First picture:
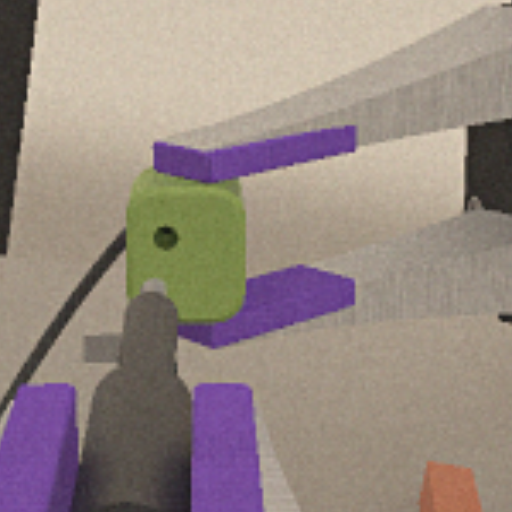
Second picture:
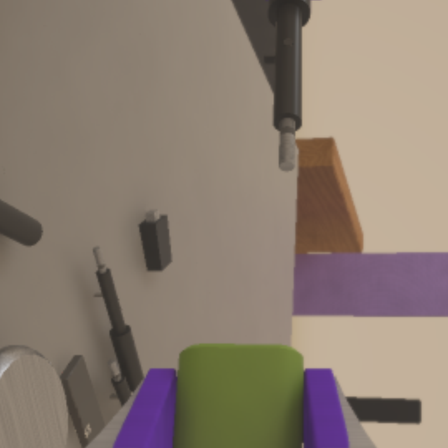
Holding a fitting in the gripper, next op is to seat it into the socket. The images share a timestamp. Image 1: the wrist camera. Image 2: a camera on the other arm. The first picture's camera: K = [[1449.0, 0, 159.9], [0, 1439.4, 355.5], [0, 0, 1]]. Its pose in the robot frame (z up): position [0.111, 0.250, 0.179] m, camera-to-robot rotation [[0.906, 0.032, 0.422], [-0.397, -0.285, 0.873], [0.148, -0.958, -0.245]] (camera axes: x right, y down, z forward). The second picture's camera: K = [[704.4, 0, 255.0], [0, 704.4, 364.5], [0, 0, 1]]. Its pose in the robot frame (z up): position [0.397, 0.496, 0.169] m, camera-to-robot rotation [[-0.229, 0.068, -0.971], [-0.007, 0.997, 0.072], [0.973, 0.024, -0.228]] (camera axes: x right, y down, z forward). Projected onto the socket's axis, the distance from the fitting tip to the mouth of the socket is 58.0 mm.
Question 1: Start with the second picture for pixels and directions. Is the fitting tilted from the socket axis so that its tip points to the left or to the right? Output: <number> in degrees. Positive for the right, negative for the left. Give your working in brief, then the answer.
Tip at (286, 166)
50 mm back along its center line: (288, 24)
If it were straight, that would be at (289, 25)
The difference has a component of 0.5 px to the left
At about 3.4 px/mm, that's 0.5 / 3.4 = 0.1 mm
Its rear end leans asin(0.1 / 50) = 0° that way
So: 0
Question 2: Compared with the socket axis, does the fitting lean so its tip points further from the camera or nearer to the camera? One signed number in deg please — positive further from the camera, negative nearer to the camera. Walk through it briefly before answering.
Tip at (286, 166)
50 mm back along its center line: (288, 24)
If it were straight, that would be at (289, 25)
The difference has a component of 0.6 px nearer to the camera
At about 2.74 px/mm, that's 0.6 / 2.74 = 0.2 mm
Its rear end leans asin(0.2 / 50) = 0° that way
So: 0
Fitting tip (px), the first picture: (154, 291)
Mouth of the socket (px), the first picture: (166, 238)
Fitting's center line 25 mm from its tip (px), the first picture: (149, 338)
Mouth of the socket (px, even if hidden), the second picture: (261, 367)
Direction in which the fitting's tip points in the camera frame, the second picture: [-0.03, 0.94, -0.35]
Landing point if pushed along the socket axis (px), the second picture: (283, 368)
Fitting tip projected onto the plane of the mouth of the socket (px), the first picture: (163, 212)
